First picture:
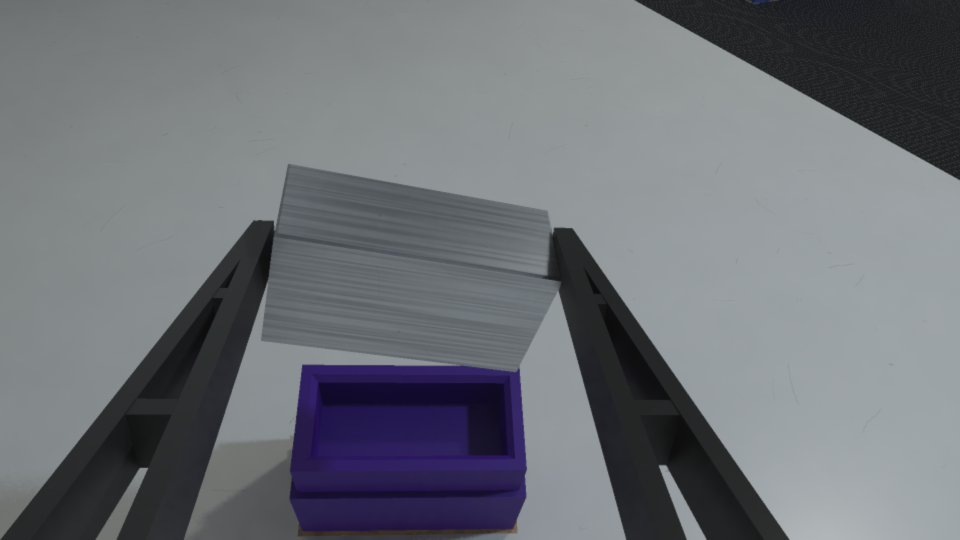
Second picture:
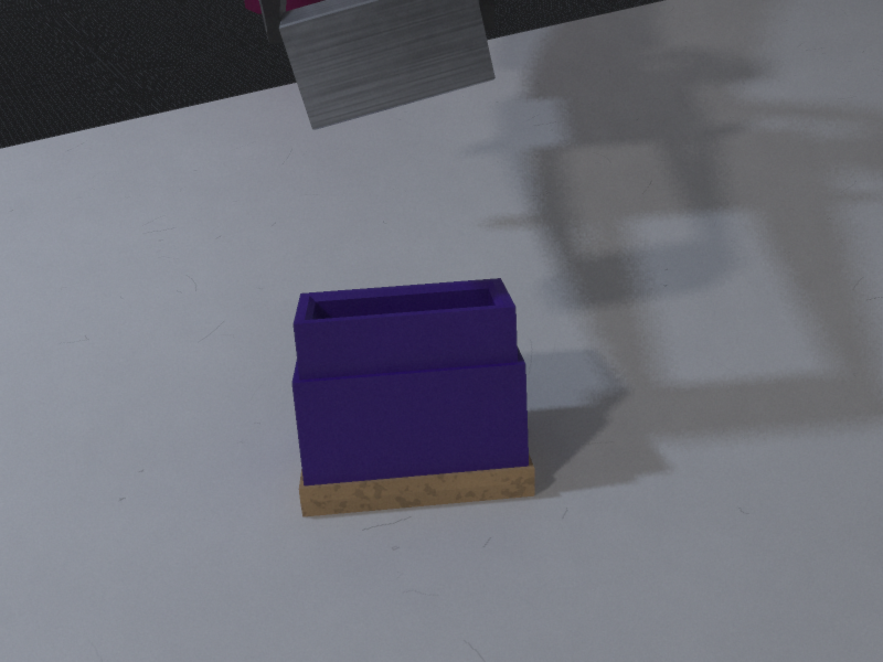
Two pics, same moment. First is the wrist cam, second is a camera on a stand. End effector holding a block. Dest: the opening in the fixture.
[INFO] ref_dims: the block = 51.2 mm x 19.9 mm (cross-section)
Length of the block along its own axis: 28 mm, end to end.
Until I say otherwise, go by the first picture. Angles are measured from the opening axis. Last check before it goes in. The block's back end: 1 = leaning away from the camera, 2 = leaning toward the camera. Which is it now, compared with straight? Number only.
1

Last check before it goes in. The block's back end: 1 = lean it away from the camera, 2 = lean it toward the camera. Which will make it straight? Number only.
2

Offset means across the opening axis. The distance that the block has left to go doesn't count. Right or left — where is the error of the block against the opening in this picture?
Left

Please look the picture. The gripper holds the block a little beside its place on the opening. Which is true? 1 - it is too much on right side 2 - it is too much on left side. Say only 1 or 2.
2

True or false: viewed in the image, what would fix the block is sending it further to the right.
True

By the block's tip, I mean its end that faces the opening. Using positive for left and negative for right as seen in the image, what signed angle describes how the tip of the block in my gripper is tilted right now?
12°

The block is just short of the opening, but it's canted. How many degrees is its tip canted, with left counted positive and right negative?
+12°

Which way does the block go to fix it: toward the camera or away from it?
Away from the camera, 3.9 mm.

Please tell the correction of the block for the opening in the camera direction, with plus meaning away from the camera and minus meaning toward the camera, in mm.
+3.9 mm
